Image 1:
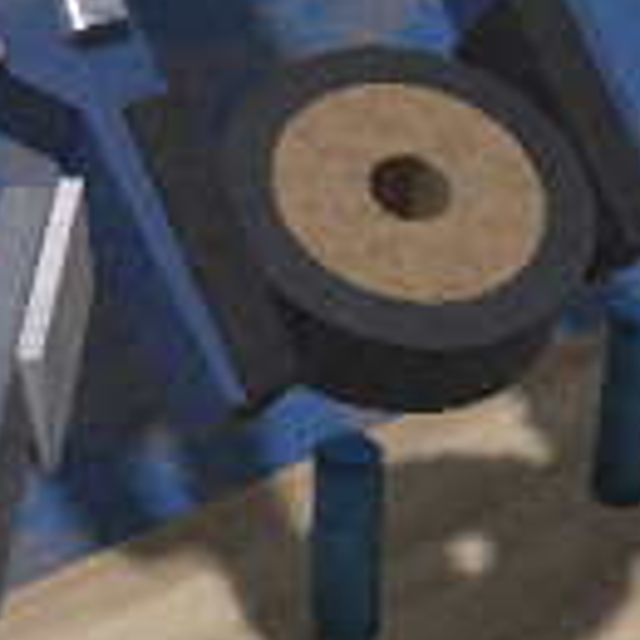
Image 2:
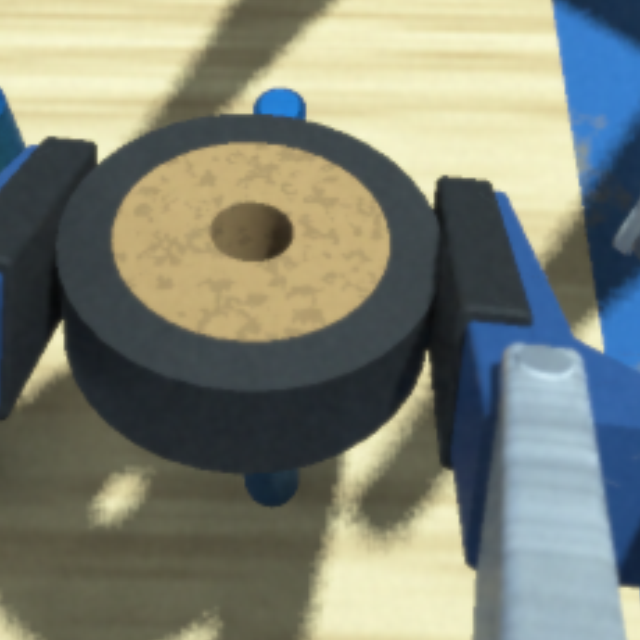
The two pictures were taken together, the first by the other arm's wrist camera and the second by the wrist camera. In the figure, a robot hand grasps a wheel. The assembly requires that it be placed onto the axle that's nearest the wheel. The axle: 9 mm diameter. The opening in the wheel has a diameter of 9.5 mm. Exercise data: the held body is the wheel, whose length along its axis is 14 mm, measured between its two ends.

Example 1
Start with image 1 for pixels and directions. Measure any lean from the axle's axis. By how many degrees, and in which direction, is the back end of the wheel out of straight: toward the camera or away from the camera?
19°, toward the camera

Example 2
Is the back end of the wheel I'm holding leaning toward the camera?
Yes.

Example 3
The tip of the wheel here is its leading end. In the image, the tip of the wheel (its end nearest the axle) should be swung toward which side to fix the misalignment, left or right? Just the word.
right

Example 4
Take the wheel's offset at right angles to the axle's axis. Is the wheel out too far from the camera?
No

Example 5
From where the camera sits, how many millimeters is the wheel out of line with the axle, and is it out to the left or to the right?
4 mm, to the right

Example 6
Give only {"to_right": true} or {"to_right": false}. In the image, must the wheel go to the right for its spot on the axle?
{"to_right": false}

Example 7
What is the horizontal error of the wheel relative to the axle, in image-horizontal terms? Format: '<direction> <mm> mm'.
right 4 mm
